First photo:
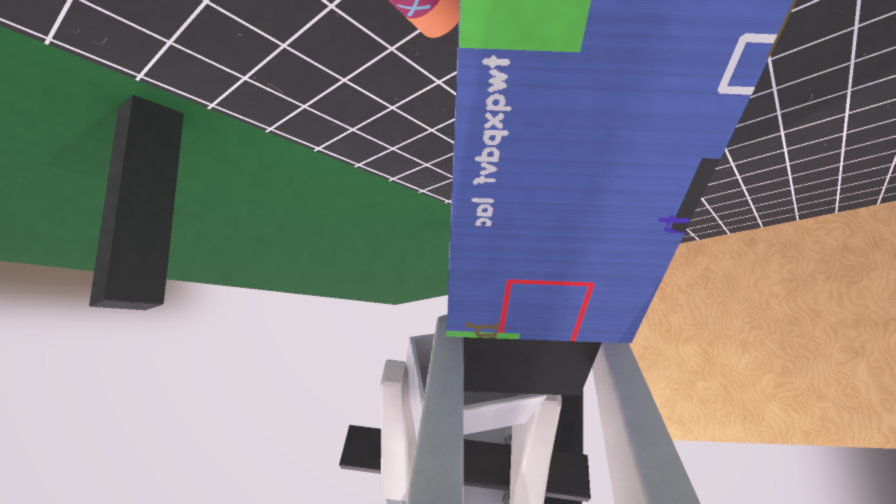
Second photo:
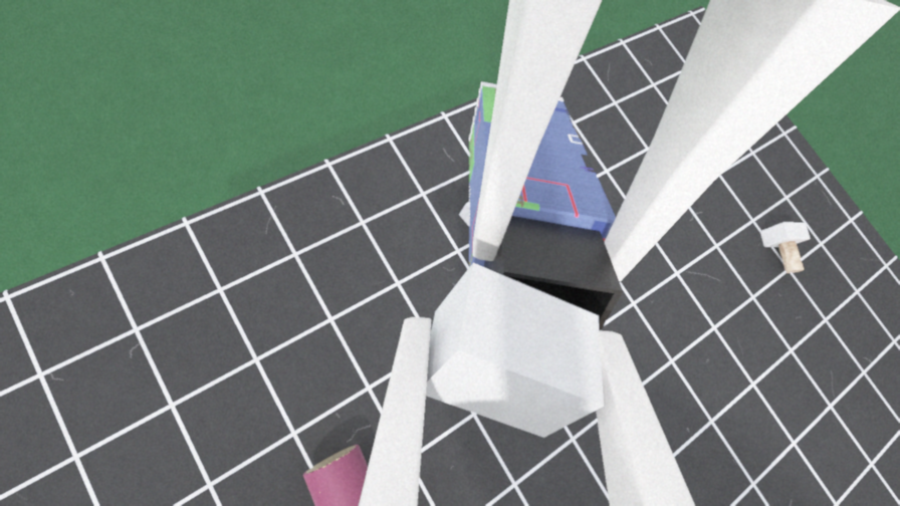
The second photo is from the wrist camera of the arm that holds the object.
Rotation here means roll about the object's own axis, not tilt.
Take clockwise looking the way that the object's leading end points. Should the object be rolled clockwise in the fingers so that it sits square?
No

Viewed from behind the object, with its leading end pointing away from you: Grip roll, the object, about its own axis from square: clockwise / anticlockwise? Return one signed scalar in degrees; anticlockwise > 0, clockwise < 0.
-19
